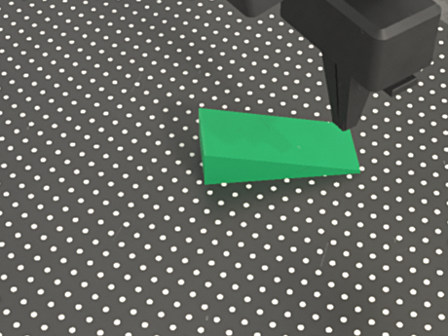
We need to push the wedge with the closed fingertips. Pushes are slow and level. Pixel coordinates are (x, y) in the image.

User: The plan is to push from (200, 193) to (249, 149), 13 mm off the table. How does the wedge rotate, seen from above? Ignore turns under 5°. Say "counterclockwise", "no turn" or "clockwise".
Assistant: clockwise
